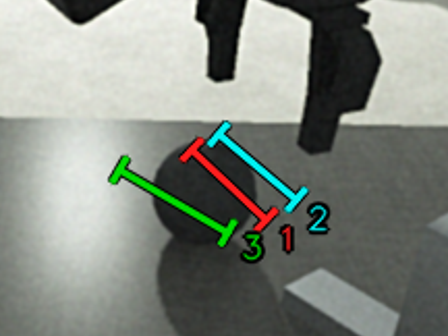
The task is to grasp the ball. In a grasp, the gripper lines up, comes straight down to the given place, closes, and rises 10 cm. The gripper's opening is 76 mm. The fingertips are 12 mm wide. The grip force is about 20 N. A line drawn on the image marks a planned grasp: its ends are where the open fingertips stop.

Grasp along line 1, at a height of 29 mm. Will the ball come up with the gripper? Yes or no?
Yes
